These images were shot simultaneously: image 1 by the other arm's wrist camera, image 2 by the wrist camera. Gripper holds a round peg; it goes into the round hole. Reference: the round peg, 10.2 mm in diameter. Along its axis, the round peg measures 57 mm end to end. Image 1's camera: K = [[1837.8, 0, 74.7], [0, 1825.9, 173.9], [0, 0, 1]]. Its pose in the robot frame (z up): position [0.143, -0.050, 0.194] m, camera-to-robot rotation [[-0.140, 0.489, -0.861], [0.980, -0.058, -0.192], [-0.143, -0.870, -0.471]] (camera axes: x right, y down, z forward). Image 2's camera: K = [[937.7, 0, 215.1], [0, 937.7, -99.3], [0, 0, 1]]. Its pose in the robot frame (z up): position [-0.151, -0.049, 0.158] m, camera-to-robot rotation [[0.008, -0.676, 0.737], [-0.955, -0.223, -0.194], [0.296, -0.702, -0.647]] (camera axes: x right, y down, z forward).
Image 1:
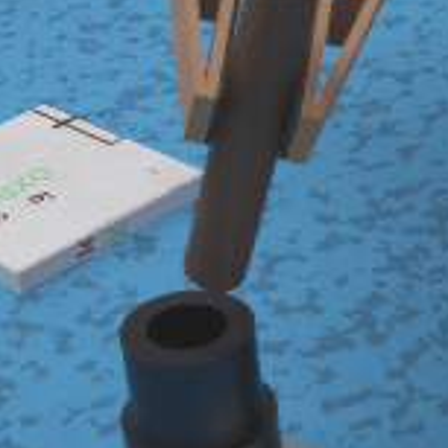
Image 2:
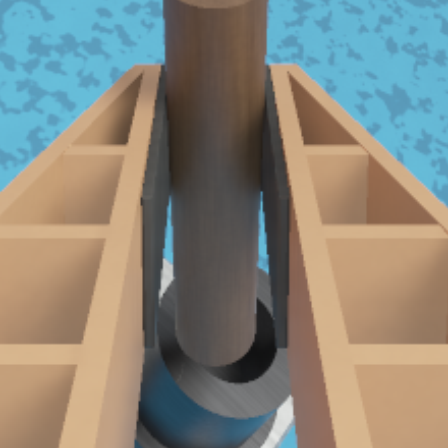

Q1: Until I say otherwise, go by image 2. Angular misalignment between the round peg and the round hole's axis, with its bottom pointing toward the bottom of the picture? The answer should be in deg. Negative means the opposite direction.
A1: 10
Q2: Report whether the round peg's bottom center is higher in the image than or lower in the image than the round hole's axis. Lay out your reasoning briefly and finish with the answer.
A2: Bottom at (215, 328), round hole at (232, 332)
Gap along the axis ≈ 8.3 mm
Pushed straight in, it lands at (197, 353)
Its miss has a component of 25.1 px toward the bottom of the picture
Scale that way ≈ 7.59 px/mm
Offset = 25.1 / 7.59 = 3.3 mm
Answer: lower
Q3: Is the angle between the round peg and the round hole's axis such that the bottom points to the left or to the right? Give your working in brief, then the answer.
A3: Bottom at (215, 328)
50 mm back along its center line: (215, 27)
If it were straight, that would be at (374, 108)
The difference has a component of 145.8 px to the left
At about 10.0 px/mm, that's 145.8 / 10.0 = 14.6 mm
Its tail end leans asin(14.6 / 50) = 17° that way, so its bottom points to the right
Answer: right
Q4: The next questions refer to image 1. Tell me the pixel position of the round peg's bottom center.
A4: (214, 269)
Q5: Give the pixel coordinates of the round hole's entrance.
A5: (186, 326)
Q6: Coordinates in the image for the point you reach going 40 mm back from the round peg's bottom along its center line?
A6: (264, 67)
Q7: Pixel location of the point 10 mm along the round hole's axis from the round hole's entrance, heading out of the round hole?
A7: (179, 273)
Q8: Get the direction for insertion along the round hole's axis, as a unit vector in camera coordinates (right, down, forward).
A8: [0.14, 0.87, 0.47]
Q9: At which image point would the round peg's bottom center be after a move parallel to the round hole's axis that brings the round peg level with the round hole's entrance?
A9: (220, 313)
